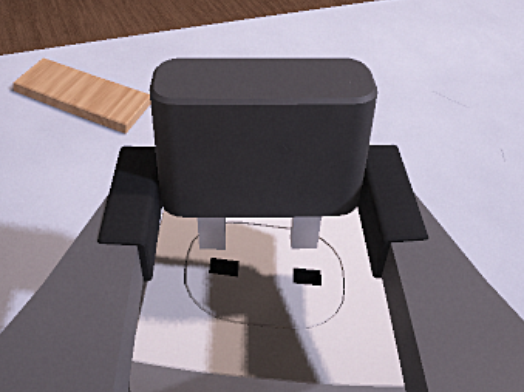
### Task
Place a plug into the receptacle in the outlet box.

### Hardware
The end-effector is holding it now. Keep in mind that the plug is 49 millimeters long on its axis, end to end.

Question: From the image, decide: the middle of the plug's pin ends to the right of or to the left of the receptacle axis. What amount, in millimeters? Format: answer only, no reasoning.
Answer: Left, 4 mm
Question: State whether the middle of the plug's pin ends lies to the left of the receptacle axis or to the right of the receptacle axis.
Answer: Left
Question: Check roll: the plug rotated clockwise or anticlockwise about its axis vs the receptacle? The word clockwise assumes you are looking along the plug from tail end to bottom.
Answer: Anticlockwise
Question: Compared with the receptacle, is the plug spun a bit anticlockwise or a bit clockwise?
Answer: anticlockwise
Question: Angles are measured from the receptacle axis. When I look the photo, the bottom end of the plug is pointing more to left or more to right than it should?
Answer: right
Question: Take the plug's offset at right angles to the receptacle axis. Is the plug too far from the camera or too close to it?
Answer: Too close to the camera, by 2 mm.
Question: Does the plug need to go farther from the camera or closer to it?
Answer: Farther from the camera, by 2 mm.
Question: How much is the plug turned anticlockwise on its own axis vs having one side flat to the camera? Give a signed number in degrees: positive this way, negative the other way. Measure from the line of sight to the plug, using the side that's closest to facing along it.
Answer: 3
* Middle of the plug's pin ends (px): (258, 244)
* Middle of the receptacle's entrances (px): (265, 272)
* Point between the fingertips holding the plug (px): (259, 167)
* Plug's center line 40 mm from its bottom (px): (262, 113)
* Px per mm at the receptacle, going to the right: 3.8
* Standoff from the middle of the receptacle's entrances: 13 mm
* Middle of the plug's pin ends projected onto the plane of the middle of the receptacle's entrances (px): (250, 276)
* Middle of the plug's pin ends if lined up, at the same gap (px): (274, 241)
